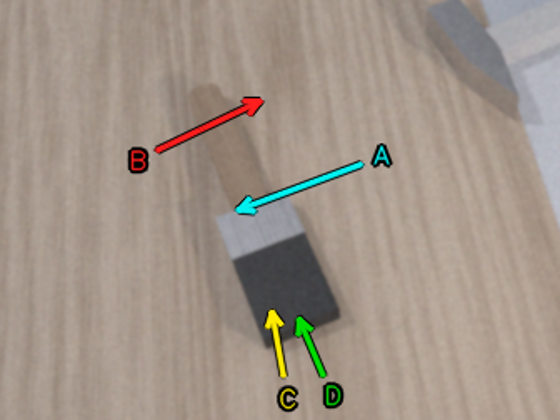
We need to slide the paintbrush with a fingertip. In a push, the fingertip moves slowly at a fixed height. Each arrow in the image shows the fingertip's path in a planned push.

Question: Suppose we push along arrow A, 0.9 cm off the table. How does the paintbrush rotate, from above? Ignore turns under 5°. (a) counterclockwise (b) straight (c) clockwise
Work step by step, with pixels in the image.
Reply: The push goes from [360, 164] to [239, 209].
In the image, it goes mostly left.
The center of mass is at [255, 216].
The push's line passes above the center of mass.
Pushing left, above the center of mass, turns it counterclockwise.
Answer: a
